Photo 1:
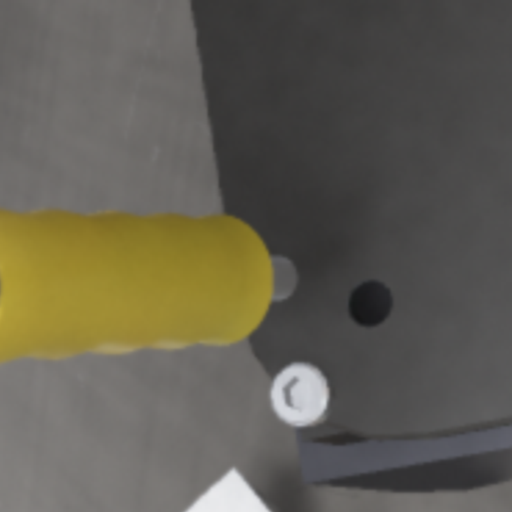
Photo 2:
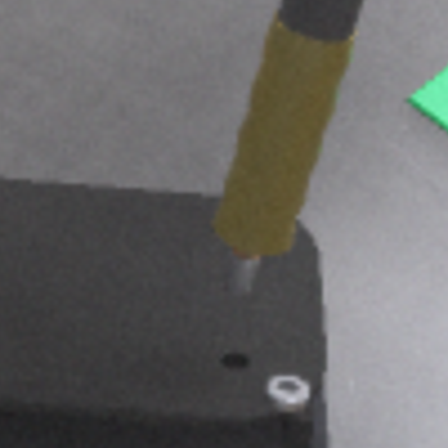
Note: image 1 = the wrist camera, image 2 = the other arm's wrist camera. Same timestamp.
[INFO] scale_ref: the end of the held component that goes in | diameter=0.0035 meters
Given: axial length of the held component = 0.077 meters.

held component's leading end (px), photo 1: [278, 277]
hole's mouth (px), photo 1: [369, 303]
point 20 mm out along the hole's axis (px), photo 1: [247, 265]
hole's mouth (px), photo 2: [234, 360]
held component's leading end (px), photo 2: [235, 288]
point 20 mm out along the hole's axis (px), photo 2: [248, 225]
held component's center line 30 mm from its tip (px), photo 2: [298, 80]
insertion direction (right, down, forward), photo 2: [-0.02, 0.88, 0.47]
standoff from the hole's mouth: 12 mm
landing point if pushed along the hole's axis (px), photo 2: [228, 367]
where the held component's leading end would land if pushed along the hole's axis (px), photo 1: [348, 299]
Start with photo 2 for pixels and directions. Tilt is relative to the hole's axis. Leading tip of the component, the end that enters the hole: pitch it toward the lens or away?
Toward the lens
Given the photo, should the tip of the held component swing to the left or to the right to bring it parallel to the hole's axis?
right
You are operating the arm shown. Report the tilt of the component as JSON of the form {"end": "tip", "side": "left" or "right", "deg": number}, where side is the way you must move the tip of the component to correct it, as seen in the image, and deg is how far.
{"end": "tip", "side": "right", "deg": 9}
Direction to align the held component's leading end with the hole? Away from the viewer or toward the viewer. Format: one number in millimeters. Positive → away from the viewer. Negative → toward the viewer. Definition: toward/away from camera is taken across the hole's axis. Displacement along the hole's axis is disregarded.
2
